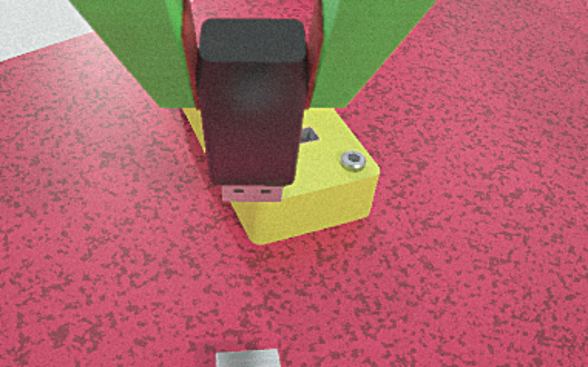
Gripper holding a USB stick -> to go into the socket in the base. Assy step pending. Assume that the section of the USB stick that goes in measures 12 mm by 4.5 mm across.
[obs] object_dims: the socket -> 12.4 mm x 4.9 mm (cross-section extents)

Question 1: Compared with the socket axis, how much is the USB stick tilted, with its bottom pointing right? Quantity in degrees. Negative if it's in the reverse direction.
1.4

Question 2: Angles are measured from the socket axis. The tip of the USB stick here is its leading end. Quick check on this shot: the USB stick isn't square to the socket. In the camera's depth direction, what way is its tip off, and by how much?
Away from the camera, 23.1°

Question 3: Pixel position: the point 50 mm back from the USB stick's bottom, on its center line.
(252, 52)

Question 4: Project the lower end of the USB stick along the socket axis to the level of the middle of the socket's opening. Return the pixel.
(249, 220)

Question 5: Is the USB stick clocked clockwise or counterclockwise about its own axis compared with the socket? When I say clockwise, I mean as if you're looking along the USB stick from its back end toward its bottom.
clockwise

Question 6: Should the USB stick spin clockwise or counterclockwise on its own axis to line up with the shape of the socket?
counterclockwise

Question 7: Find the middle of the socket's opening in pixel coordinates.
(292, 138)

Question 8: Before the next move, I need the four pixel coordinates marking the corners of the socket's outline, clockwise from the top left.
(264, 136), (310, 127), (319, 139), (272, 149)

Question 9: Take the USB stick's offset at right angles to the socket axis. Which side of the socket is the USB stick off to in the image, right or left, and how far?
Left, 7 mm

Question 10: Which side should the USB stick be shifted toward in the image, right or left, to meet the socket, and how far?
Right, 7 mm

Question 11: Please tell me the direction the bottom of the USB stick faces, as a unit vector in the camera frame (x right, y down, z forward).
[-0.01, 0.56, 0.83]

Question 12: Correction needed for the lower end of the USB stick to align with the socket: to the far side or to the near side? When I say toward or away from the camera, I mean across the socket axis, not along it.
far side

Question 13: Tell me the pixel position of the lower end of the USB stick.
(252, 192)
